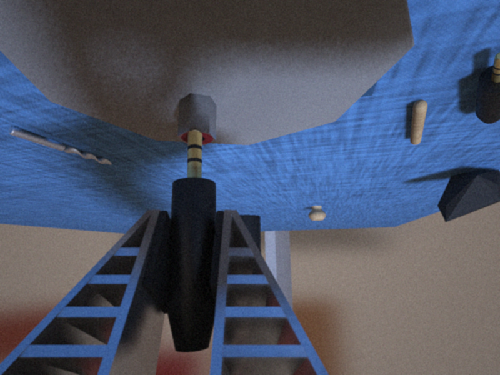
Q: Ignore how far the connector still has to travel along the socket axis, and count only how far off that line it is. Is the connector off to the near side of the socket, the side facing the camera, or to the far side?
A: near
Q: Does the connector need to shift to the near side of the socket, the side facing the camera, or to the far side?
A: far
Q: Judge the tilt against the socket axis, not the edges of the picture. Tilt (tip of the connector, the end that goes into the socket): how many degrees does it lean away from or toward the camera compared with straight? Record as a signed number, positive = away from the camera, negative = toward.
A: 6°
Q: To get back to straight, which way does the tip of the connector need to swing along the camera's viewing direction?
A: Toward the camera
